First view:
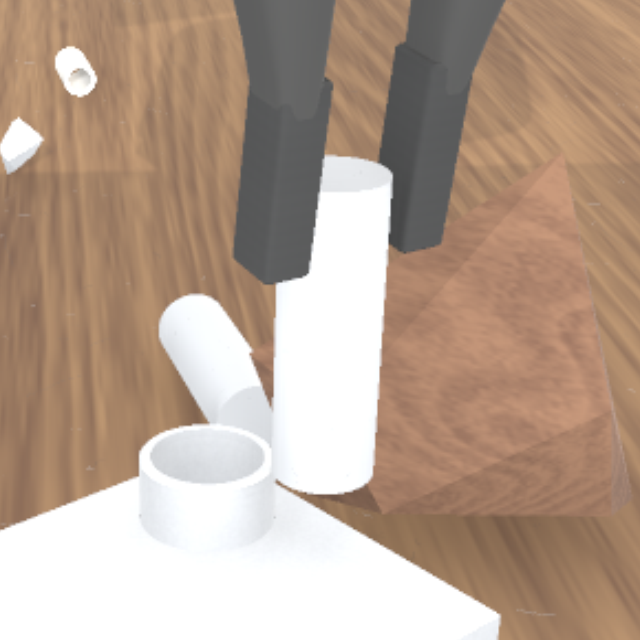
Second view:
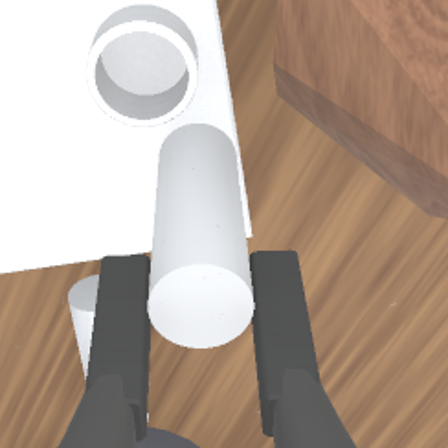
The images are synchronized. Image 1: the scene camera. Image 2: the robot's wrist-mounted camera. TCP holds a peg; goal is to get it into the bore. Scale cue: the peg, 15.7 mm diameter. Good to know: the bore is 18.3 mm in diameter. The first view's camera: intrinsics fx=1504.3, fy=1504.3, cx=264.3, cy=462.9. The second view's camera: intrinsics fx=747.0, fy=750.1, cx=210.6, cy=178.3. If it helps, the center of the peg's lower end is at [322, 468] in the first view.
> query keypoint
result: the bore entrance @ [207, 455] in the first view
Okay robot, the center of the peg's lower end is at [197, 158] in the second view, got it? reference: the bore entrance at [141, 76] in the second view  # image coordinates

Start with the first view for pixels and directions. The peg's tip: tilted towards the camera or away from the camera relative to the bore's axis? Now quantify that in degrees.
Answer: 0°
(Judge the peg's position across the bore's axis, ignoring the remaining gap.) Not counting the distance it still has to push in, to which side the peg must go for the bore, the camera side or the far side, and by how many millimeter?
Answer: To the far side, 8.0 mm.
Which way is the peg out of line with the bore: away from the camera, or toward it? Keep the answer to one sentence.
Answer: It is out of line toward the camera.
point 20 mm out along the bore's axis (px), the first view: [208, 340]
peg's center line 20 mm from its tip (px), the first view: [327, 350]
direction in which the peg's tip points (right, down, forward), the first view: [-0.02, 0.87, 0.49]
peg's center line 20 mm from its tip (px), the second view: [198, 211]
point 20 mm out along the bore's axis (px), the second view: [135, 120]
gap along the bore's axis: 2.7 mm
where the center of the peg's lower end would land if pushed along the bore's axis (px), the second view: [197, 152]
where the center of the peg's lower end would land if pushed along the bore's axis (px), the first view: [321, 483]
